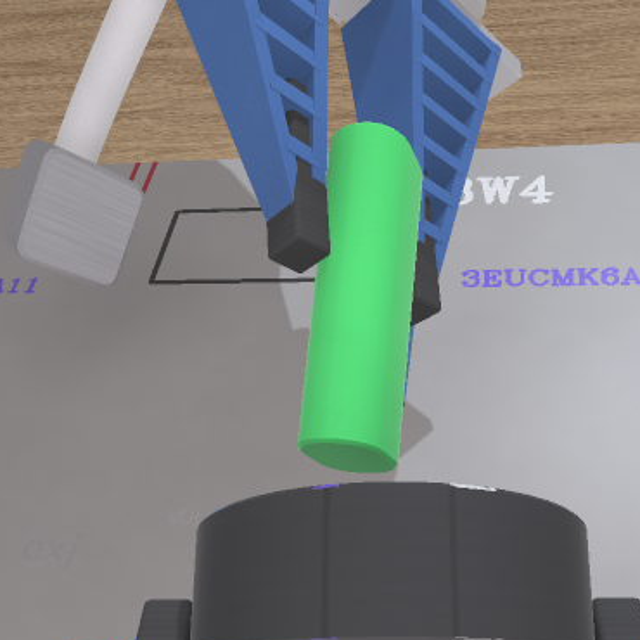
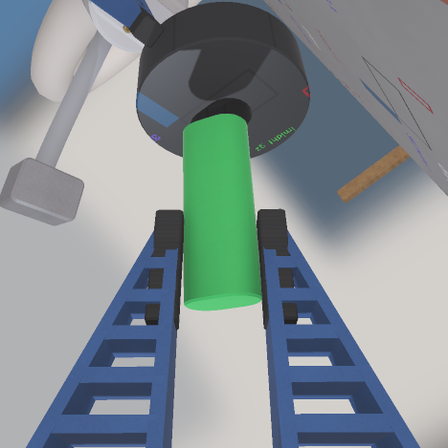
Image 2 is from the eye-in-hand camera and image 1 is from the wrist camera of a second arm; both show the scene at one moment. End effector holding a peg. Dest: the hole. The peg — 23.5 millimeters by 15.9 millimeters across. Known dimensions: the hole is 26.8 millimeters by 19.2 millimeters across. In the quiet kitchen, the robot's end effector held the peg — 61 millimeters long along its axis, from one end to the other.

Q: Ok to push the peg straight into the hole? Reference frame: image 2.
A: No. Swing the peg's back end 7.6° to the near side, pivoting on its tip. Turn it 17.9° counterclockwise, as seen from its back end. Move the peg 3 mm right and 12 mm to the far side. Then guide it straight in.
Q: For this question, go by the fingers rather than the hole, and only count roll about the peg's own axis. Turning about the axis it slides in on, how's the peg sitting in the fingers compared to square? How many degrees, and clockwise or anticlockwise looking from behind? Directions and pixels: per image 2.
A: 24.7 degrees anticlockwise
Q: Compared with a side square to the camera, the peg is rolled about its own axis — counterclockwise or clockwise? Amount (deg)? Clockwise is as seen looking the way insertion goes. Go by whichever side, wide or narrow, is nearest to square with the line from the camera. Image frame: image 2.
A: Counterclockwise, 24.0°
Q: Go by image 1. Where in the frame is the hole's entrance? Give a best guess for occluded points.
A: (409, 531)
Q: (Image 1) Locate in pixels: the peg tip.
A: (348, 459)
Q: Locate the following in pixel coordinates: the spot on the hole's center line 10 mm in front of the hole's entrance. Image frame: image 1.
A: (408, 476)
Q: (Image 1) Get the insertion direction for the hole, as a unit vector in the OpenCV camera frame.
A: [0.00, 0.97, -0.26]
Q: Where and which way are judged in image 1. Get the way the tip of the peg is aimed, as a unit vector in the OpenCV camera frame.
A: [-0.09, 0.98, -0.16]
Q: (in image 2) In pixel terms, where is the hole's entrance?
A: (220, 120)
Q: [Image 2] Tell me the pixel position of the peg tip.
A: (214, 128)
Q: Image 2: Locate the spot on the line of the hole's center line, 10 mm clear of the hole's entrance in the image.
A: (222, 139)
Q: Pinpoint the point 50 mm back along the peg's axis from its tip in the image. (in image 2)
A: (221, 266)
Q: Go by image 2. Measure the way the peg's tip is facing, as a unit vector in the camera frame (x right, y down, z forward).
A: [-0.04, -0.87, 0.49]
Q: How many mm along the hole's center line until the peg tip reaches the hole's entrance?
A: 15 mm
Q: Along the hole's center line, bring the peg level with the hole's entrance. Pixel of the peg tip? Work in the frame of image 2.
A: (212, 98)
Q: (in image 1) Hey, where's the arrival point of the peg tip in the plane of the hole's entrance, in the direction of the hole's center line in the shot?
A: (347, 540)
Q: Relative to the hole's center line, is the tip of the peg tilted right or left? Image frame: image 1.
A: Left
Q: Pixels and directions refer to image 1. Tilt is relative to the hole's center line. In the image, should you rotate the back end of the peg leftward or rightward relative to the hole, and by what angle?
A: Leftward, 5.1°
